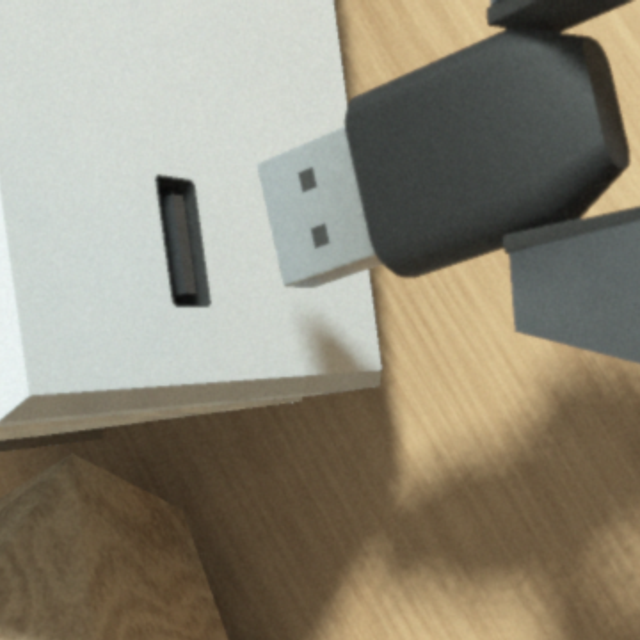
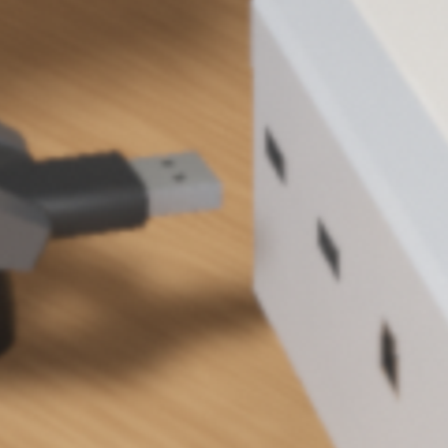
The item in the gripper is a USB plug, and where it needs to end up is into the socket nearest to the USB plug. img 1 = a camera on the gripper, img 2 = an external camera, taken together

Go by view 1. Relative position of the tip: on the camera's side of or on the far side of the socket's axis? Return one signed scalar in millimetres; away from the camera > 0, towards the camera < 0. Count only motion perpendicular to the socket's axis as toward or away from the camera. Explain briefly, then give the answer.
View 1: tip at (284, 227), socket at (183, 242)
View 2: tip at (209, 179), socket at (274, 154)
Let g be the gap along the axis, d the offset away from view 1's camera, and s the offset downward in view 1
s ≈ 0.7 mm
In view 1 it looks 9.3 mm out along the axis: 0.73 g + 0.68 d = 9.3
In view 2 it looks 2.6 mm across the axis (down is positive): 0.97 d - 0.24 s = 2.6
Solving: g = 10.1 mm, d = 2.9 mm
Answer: 2.9
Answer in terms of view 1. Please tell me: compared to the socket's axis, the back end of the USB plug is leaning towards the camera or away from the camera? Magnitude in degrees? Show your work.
If it were straight, the USB plug would be seen about 52° from end-on
It's seen about 51° from end-on
Its back end leans 52 - 51 = 1° towards the camera, so its tip points away from the camera
Answer: 1 deg towards
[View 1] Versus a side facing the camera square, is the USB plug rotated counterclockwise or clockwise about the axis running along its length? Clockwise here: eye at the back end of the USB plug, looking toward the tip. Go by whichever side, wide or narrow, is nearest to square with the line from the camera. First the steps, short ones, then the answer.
Across its tip, its midline runs from (271, 166) to (298, 288)
Square to the camera, that would run from (258, 167) to (310, 285)
So it's rolled about 18° clockwise
Answer: clockwise
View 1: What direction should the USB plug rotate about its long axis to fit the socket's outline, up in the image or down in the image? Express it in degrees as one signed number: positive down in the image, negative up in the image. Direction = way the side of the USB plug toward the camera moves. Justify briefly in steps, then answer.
Across its tip, its midline runs from (271, 166) to (298, 288)
Matched to the socket, that would run from (271, 166) to (298, 288)
So it's rolled about 0°
Answer: 0
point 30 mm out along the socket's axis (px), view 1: (445, 183)
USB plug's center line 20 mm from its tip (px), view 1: (454, 161)
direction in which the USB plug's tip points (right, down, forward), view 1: [-0.86, 0.20, 0.47]
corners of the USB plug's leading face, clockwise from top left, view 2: (196, 149), (223, 182), (222, 209), (195, 176)
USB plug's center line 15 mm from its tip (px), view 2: (113, 191)
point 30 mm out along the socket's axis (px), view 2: (76, 175)
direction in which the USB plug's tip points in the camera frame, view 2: [0.89, -0.12, 0.44]
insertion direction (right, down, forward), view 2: [0.94, -0.11, 0.33]
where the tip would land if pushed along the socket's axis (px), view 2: (274, 172)
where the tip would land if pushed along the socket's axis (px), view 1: (205, 244)
